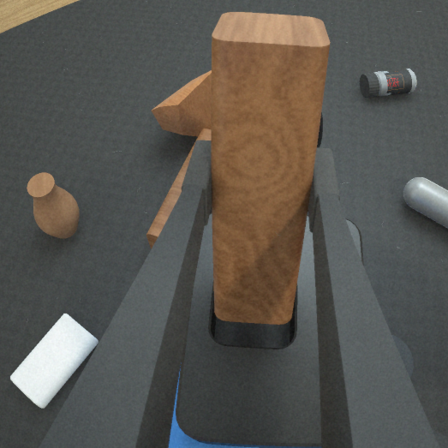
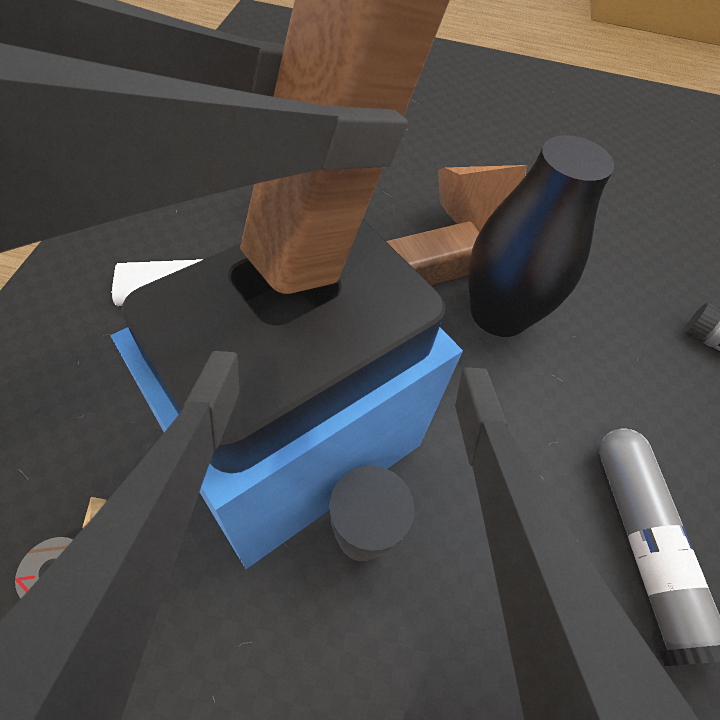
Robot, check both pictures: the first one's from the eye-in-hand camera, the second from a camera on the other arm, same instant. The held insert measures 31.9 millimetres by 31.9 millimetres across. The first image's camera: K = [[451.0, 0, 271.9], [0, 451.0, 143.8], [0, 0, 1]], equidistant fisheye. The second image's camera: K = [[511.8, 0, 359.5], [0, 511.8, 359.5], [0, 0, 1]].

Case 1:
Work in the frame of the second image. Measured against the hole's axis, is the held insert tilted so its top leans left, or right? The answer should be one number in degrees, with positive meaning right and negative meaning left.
+16
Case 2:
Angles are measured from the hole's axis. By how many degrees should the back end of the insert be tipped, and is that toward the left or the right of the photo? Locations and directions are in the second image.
16°, toward the left.
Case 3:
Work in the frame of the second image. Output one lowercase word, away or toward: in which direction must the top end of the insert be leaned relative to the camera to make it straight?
toward
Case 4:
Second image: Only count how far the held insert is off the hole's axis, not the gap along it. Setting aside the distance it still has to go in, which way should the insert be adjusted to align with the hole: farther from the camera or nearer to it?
Nearer
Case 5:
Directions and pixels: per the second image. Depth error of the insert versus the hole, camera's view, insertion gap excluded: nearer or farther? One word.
farther
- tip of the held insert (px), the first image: (254, 293)
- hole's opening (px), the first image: (254, 306)
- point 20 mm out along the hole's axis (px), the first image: (255, 290)
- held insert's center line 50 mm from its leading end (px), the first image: (260, 202)
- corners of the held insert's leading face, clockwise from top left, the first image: (221, 264), (291, 269), (292, 325), (213, 320)
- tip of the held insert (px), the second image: (290, 262)
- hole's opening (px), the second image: (285, 280)
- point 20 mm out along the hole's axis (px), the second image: (283, 244)
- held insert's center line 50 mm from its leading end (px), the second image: (326, 144)
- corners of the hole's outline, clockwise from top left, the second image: (223, 270), (297, 236), (346, 290), (270, 329)
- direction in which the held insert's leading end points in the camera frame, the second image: [-0.33, 0.66, 0.67]
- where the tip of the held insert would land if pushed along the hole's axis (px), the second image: (291, 276)
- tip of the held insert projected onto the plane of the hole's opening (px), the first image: (254, 300)
